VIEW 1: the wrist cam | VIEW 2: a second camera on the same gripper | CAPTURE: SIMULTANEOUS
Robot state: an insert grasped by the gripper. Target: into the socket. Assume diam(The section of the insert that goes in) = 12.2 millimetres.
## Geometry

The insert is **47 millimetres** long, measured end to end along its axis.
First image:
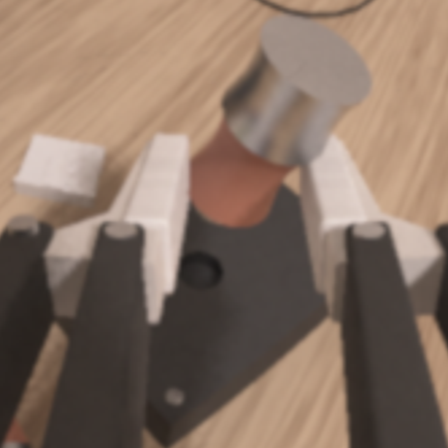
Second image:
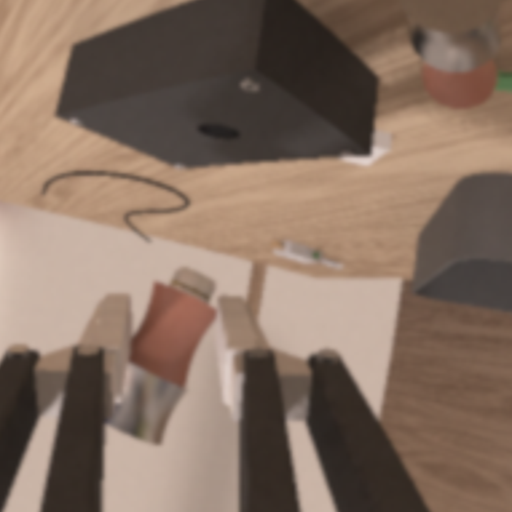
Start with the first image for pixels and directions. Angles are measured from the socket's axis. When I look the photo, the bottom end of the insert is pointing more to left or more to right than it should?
left
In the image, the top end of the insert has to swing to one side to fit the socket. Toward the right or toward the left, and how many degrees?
Toward the left, 15°
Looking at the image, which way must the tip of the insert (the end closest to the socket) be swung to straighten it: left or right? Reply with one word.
right
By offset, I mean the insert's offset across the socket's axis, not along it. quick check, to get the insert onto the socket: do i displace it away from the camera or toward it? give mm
away from the camera, 10.8 mm
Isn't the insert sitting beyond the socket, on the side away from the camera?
No
